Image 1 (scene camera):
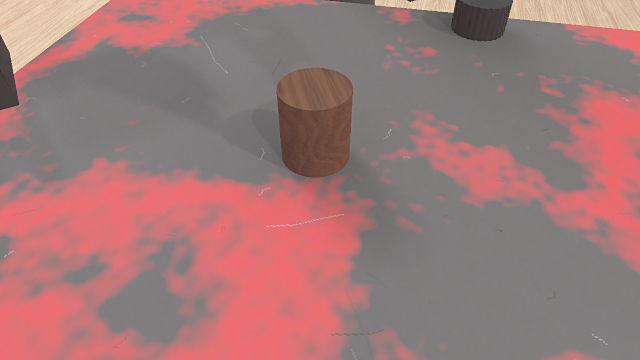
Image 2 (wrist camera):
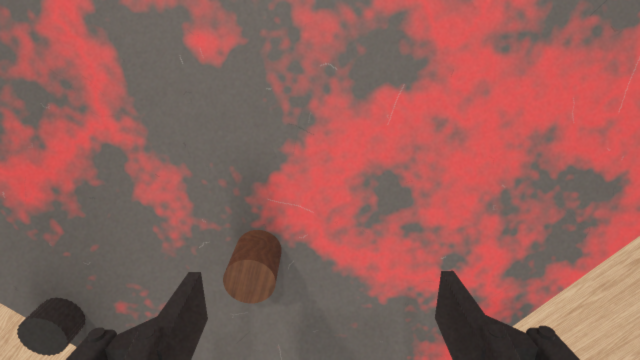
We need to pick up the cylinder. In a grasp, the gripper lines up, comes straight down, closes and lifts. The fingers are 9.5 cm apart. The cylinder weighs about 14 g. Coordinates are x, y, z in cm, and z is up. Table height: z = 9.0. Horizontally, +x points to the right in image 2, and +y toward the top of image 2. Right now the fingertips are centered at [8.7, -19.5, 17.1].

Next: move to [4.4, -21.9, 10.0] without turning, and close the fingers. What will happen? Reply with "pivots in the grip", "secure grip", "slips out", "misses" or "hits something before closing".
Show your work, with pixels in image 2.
Open fingertips: [175, 251] and [329, 250]
Their height above the table: 1.0 cm
Way in: clear.
The fingers overlap it by 2.4 cm from their tips.
Width at the pads: 2.8 cm
Once gripped, the pads press on it head-on.
Weight: about 14 g
Center of mass: [254, 264], 0.6 cm horizontally from the middle of where it's gripped
The pads can hold that.
Answer: secure grip
